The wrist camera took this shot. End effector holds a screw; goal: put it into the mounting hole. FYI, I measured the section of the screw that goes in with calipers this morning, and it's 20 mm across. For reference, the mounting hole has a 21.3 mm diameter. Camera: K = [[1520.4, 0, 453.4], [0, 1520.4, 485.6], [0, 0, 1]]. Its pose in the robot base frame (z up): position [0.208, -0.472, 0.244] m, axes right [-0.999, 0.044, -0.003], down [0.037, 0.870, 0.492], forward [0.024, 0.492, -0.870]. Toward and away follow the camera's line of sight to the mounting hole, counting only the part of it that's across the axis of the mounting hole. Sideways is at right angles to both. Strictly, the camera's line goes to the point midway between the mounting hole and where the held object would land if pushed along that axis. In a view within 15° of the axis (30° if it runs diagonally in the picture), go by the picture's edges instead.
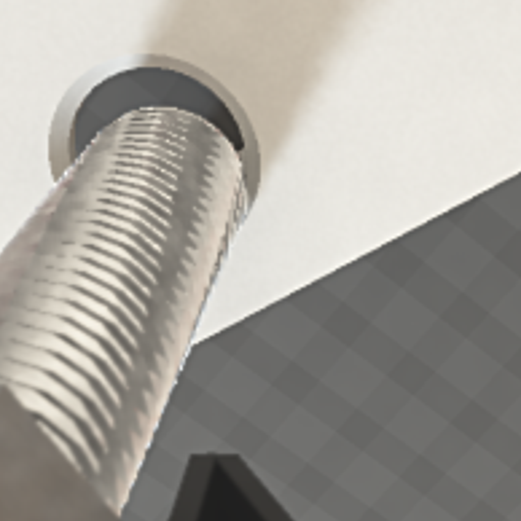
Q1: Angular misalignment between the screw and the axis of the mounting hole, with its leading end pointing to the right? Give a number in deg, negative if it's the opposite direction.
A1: 1.1
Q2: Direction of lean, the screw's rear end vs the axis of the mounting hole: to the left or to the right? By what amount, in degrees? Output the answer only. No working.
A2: left, 1.1°
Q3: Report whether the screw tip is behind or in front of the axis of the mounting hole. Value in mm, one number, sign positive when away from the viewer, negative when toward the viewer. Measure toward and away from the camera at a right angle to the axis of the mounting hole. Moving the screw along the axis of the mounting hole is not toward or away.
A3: 1.7
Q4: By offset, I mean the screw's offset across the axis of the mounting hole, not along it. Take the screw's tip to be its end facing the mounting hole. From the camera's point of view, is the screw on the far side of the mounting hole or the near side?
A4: The far side
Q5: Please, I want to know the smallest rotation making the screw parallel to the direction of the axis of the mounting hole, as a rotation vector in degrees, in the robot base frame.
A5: [-2, 0, 0]
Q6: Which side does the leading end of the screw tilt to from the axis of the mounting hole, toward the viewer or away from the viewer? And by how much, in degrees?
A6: away, 1.8°
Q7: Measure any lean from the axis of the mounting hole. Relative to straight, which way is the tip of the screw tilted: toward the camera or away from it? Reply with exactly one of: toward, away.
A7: away
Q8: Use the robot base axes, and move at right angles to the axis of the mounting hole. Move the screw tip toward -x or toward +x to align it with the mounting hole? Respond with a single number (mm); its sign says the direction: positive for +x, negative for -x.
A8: 1.2
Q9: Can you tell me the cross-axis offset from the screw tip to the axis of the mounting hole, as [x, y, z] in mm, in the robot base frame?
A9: [1.2, -2.9, 0.0]
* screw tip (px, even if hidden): (167,185)
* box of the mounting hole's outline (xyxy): [65, 71, 243, 244]
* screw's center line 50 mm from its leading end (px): (74,341)
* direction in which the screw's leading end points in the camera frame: [0.00, -0.46, 0.89]
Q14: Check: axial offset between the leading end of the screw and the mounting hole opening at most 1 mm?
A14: yes
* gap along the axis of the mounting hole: 0.5 mm
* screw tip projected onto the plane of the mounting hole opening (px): (168,183)
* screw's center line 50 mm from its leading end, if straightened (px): (76,360)
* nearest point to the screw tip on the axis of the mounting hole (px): (154,162)
